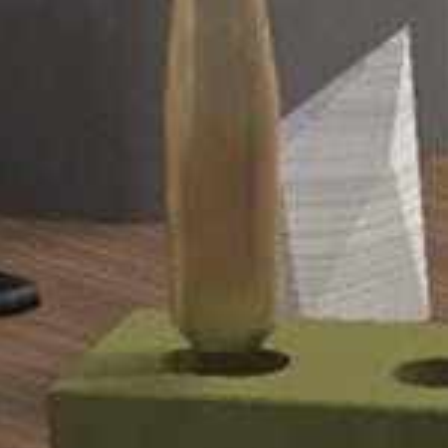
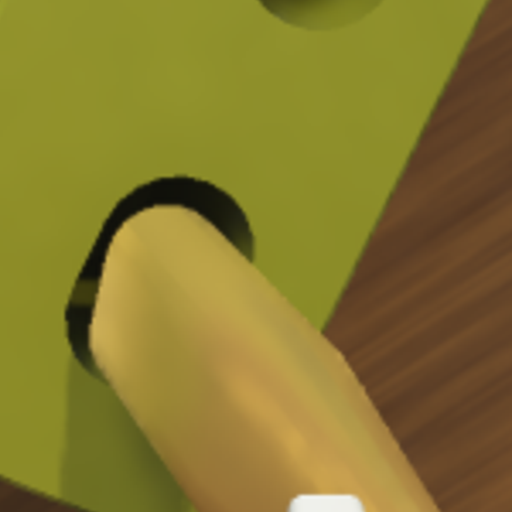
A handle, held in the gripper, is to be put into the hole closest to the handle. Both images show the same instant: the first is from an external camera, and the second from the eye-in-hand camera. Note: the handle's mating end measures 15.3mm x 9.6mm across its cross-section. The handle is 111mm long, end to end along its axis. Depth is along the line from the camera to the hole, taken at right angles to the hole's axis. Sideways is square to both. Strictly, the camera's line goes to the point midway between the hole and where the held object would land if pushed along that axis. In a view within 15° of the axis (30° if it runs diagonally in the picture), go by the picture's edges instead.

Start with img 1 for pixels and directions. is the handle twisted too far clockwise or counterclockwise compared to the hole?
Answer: counterclockwise
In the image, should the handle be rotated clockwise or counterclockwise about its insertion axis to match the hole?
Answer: clockwise
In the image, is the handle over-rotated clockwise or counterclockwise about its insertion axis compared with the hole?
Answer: counterclockwise
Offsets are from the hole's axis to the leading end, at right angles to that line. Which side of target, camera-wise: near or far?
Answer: Far.
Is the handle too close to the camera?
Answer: No.
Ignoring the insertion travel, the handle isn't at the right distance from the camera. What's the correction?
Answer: Bring it closer to the camera.
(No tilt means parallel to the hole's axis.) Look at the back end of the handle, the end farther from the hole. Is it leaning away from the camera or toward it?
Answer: Toward it
